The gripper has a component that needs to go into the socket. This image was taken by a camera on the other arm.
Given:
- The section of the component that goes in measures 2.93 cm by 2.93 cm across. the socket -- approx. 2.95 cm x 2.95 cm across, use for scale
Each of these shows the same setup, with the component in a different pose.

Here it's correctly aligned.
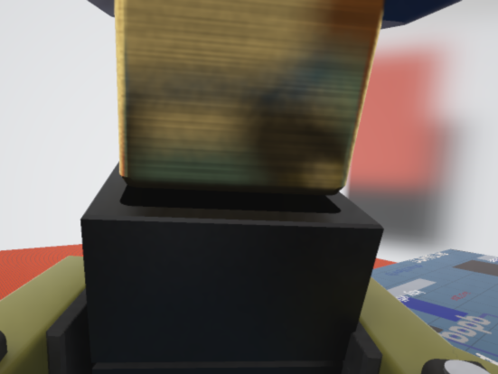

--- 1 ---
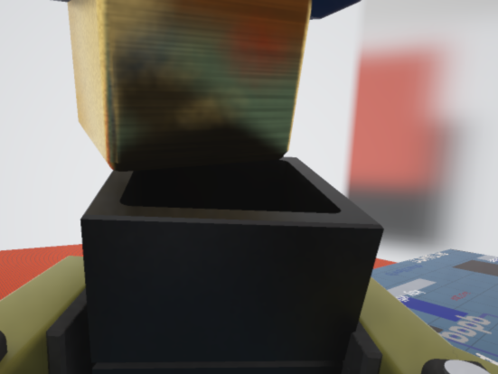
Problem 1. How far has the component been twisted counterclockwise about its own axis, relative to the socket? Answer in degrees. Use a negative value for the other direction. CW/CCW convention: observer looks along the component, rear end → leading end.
22
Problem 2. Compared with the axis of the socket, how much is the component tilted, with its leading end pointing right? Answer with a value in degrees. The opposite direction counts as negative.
0
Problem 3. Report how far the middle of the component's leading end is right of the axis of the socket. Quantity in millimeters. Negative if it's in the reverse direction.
-8.5
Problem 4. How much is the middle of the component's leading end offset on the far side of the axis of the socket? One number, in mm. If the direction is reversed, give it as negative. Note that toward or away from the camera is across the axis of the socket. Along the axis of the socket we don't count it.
7.2
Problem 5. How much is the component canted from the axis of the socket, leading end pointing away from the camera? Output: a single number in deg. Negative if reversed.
3
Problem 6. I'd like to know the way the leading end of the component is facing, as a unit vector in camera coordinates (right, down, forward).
[-0.07, 0.90, 0.42]

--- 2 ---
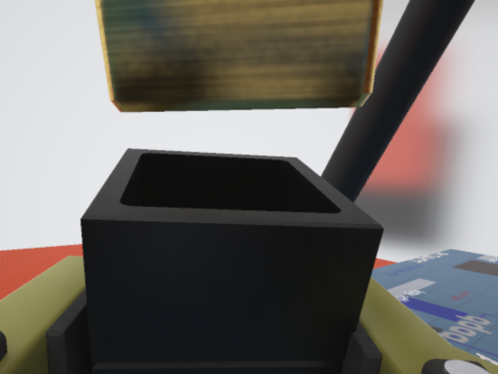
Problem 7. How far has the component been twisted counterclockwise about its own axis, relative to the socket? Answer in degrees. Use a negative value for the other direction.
-15
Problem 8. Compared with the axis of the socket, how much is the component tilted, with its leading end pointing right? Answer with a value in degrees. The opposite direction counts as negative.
6
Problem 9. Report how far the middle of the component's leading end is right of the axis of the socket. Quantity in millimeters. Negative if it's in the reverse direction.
2.2
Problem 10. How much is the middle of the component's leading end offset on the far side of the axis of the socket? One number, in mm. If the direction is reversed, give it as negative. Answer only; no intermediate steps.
-2.3
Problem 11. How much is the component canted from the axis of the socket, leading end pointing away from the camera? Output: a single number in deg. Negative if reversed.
1
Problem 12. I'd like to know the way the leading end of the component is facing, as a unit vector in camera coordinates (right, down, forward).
[0.04, 0.92, 0.40]

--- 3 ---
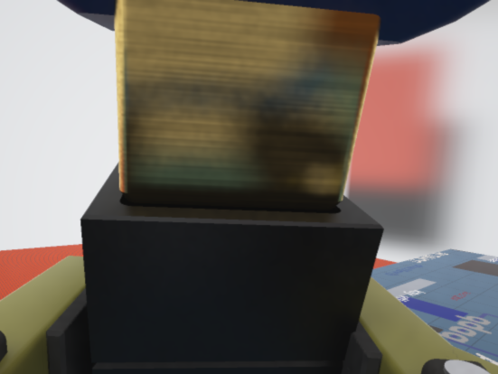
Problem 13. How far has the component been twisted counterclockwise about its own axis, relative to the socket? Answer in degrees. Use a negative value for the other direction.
0
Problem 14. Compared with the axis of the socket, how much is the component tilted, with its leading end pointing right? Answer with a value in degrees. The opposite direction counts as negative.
0
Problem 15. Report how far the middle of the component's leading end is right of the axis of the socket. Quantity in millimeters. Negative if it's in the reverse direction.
0.0
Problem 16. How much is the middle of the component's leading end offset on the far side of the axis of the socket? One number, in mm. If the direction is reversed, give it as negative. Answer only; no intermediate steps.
-0.1
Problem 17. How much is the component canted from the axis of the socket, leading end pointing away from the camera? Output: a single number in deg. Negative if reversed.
0
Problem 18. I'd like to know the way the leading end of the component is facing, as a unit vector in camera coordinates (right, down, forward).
[-0.07, 0.92, 0.38]

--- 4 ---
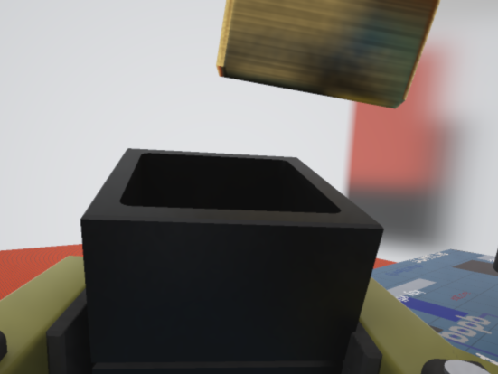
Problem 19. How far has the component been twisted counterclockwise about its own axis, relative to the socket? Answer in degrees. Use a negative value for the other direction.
-8
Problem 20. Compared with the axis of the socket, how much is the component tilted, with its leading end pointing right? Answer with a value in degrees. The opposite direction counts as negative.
-5
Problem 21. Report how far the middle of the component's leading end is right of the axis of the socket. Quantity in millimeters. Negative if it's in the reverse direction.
10.6
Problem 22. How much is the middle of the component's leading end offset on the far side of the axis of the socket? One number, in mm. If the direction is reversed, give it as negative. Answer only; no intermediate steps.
15.2
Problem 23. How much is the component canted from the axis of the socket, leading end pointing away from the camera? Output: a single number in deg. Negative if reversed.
-1
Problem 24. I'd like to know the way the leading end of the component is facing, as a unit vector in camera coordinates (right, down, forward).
[-0.17, 0.92, 0.37]

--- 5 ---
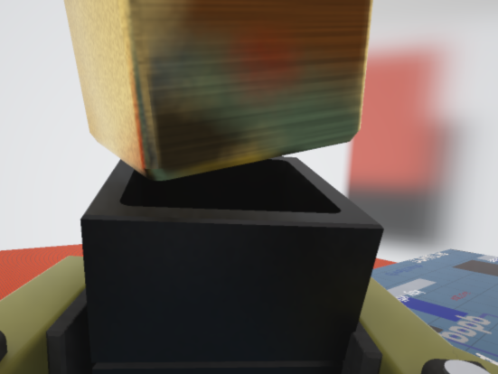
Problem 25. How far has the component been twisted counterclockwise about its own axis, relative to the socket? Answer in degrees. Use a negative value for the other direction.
24
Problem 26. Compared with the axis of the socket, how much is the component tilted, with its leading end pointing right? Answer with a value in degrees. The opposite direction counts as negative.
7
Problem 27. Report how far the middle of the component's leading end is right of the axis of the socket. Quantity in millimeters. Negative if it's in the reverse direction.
-2.2
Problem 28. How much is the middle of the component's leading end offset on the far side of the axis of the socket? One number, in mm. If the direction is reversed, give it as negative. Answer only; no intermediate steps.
-5.0
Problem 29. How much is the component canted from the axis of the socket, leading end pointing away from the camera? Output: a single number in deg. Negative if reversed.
1
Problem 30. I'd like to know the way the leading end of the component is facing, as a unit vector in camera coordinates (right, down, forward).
[0.06, 0.92, 0.40]

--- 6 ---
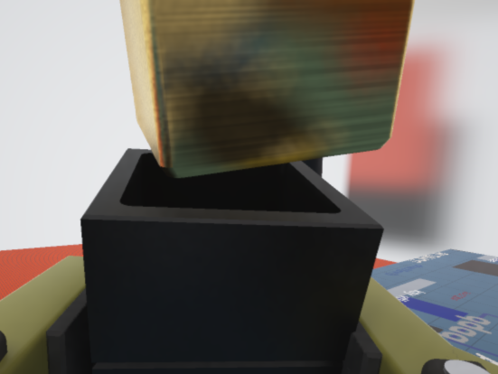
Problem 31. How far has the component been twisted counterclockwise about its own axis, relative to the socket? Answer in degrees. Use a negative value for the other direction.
12
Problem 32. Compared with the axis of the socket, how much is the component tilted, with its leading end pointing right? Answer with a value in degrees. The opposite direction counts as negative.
6
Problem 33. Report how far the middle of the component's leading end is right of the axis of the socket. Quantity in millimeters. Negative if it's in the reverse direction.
2.7
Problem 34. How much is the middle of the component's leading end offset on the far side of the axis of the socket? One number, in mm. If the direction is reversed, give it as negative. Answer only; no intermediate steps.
-2.7
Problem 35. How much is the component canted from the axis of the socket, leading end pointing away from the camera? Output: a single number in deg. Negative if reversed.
4
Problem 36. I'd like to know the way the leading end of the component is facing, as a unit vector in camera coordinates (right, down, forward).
[0.05, 0.90, 0.44]

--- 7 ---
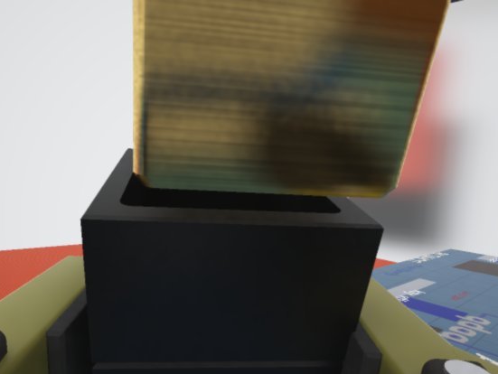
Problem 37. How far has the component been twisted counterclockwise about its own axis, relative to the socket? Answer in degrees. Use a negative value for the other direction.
1
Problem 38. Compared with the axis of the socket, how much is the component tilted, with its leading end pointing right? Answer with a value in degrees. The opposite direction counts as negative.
-1
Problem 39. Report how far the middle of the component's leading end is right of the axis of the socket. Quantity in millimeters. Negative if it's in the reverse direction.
3.4
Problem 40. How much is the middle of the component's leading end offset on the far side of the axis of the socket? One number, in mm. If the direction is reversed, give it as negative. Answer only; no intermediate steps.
-6.5
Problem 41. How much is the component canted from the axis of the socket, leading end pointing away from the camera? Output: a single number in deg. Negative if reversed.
0
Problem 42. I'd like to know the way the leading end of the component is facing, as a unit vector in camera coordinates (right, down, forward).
[-0.08, 0.92, 0.38]
